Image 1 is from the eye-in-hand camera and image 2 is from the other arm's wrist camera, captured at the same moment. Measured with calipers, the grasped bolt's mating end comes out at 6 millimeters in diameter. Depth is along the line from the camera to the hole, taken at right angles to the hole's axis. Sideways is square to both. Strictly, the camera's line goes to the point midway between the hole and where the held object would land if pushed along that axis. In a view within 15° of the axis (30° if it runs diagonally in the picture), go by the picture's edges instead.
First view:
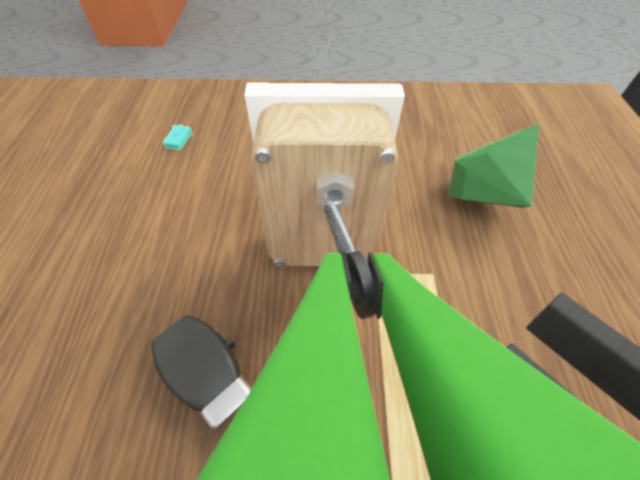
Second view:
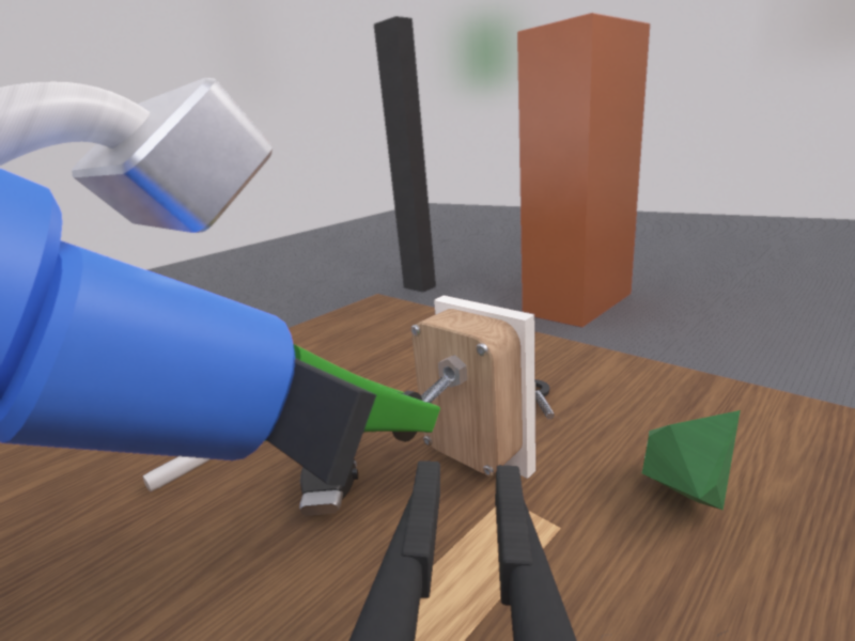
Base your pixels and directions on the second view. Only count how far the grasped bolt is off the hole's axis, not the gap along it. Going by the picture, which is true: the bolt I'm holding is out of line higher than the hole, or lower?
lower

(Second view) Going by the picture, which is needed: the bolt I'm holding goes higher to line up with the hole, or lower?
higher

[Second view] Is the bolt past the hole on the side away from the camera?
Yes

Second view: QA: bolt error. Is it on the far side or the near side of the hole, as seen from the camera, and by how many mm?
Far side, 4.2 mm

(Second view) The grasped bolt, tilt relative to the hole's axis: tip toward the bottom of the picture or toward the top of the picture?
Up

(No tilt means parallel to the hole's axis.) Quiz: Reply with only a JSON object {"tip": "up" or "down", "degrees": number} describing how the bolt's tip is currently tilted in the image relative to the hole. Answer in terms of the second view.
{"tip": "up", "degrees": 6.7}

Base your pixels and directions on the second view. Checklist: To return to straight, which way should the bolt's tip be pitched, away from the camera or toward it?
The tip should be pitched 12.6° toward the camera.

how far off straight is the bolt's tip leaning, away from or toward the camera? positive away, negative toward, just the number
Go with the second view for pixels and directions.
+12.6°
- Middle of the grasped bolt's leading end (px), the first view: (330, 206)
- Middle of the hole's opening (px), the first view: (335, 197)
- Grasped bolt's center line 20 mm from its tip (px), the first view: (344, 245)
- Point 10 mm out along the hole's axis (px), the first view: (335, 216)
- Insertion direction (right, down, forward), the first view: [0.00, -0.81, 0.59]
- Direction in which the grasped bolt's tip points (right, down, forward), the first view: [-0.24, -0.76, 0.60]
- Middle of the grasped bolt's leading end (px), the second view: (445, 381)
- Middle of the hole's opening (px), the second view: (448, 373)
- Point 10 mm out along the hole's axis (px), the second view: (435, 381)
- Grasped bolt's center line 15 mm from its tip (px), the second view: (431, 394)
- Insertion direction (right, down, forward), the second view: [0.69, -0.33, 0.64]
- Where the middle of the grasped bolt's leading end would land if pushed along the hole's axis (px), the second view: (446, 380)
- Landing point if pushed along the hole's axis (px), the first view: (330, 204)
